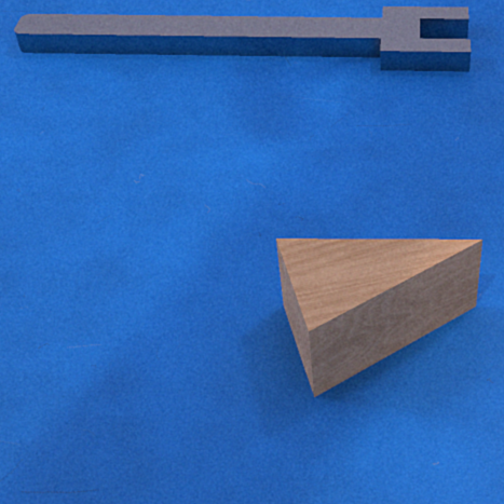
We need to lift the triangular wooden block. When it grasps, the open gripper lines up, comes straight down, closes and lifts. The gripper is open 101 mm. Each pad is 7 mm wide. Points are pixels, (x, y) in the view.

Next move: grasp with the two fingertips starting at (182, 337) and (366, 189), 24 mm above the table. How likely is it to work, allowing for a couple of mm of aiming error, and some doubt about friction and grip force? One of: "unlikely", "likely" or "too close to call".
too close to call
